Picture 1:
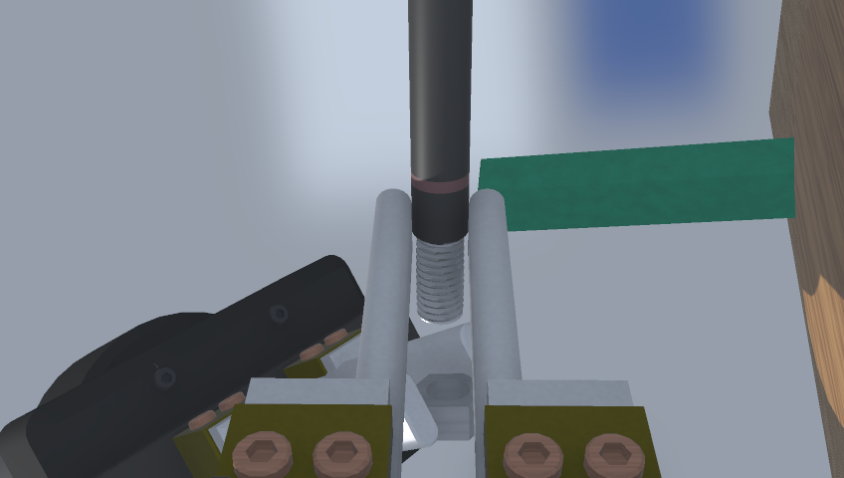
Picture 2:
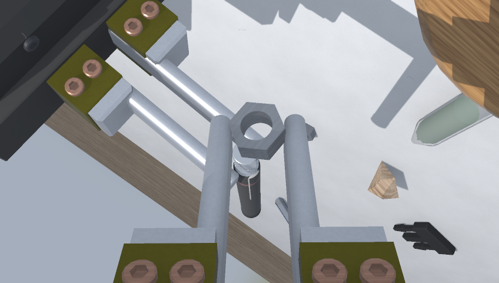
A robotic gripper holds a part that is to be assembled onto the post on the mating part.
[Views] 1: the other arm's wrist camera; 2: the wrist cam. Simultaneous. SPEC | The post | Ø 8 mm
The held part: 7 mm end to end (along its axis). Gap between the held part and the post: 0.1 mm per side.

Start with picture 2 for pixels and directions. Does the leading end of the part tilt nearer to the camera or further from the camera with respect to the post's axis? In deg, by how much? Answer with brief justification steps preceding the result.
If it were straight, the part would be seen about 18° from end-on
It's seen about 26° from end-on
Its rear end leans 26 - 18 = 8° further from the camera, so its leading end points nearer to the camera
So: Nearer, 8 deg
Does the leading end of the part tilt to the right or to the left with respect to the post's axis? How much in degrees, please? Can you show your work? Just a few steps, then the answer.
Leading end at (259, 136)
10 mm back along its center line: (254, 119)
If it were straight, that would be at (259, 124)
The difference has a component of 4.4 px to the left
At about 4.06 px/mm, that's 4.4 / 4.06 = 1.1 mm
Its rear end leans asin(1.1 / 10) = 6° that way, so its leading end points to the right
So: Right, 6 deg
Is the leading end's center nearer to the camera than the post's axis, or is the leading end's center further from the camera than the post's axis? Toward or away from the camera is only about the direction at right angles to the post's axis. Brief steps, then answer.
Picture 2: leading end at (259, 136), post at (245, 152)
Picture 1: leading end at (447, 389), post at (440, 312)
Let g be the gap along the axis, d the offset away from picture 2's camera, and s the offset to the right in picture 2
s ≈ 4.3 mm
In picture 2 it looks 3.6 mm out along the axis: 0.29 g + 0.96 d - 0.05 s = 3.6
In picture 1 it looks 14.1 mm out along the axis: 0.83 g + 0.38 d - 0.41 s = 14.1
Solving: g = 20.1 mm, d = -2.1 mm
So: Nearer
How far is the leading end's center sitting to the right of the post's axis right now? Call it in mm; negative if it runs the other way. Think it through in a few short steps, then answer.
Leading end at (259, 136), post at (245, 152)
Gap along the axis ≈ 19.9 mm
Pushed straight on, it lands at (259, 157)
Its miss has a component of 14.1 px to the right
Scale that way ≈ 3.32 px/mm
Offset = 14.1 / 3.32 = 4.2 mm
So: +4.2
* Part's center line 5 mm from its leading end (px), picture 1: (448, 413)
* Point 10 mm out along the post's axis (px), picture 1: (440, 360)
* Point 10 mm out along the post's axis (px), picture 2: (244, 142)
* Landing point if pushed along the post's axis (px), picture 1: (448, 298)
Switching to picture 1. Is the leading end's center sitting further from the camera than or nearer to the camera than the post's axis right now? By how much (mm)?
Further, 4.5 mm
